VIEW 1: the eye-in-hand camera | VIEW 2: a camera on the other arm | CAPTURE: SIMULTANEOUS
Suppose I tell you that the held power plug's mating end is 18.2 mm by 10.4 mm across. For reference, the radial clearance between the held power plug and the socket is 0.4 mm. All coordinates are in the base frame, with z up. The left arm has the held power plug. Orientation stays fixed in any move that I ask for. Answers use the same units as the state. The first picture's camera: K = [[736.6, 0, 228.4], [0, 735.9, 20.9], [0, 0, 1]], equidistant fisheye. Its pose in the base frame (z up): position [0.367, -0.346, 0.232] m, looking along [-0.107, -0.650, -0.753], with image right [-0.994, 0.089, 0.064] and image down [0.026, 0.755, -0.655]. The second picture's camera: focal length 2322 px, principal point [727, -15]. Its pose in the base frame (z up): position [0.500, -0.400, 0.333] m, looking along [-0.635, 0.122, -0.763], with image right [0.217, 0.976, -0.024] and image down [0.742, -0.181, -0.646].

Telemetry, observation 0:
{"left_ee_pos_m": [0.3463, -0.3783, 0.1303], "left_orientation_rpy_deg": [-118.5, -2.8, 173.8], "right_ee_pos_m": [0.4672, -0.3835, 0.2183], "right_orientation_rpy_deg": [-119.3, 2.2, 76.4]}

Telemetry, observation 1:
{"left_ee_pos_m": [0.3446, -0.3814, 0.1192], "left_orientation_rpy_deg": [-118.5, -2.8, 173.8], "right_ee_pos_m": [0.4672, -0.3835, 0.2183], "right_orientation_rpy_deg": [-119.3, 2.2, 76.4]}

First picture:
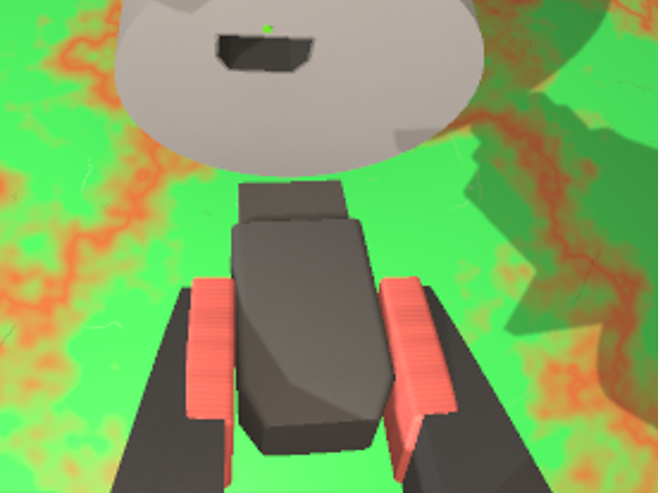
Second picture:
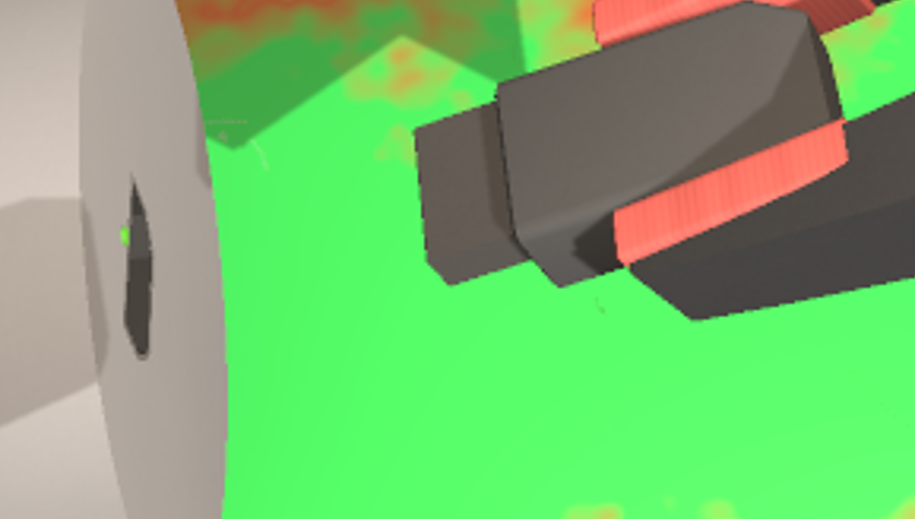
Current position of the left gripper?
[0.3446, -0.3814, 0.1192]
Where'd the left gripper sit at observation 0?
[0.3463, -0.3783, 0.1303]
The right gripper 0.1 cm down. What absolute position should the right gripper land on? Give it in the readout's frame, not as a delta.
[0.4672, -0.3835, 0.2173]
